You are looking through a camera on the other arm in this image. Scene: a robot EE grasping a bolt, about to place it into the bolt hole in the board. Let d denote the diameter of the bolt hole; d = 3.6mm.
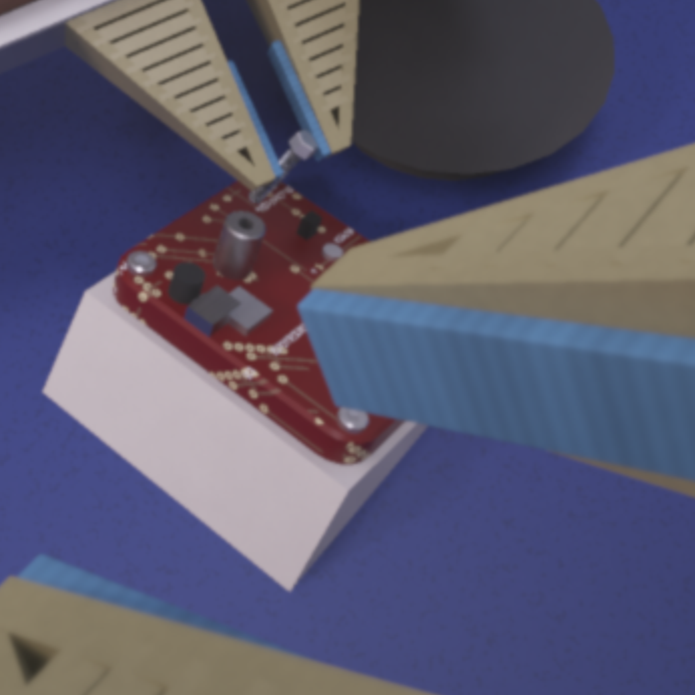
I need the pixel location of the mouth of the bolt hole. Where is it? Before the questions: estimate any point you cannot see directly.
(246,223)
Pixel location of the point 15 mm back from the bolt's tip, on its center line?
(298,150)
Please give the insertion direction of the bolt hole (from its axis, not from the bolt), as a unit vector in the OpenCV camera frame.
[-0.21, 0.73, 0.65]
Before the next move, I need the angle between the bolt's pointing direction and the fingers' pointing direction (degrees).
73°
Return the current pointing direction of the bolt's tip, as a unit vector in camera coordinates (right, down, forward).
[-0.54, 0.59, 0.60]
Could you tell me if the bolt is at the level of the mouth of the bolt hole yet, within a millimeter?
No
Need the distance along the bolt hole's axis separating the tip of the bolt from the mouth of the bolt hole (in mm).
6.9 mm
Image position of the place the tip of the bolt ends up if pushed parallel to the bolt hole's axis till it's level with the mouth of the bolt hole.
(246,223)
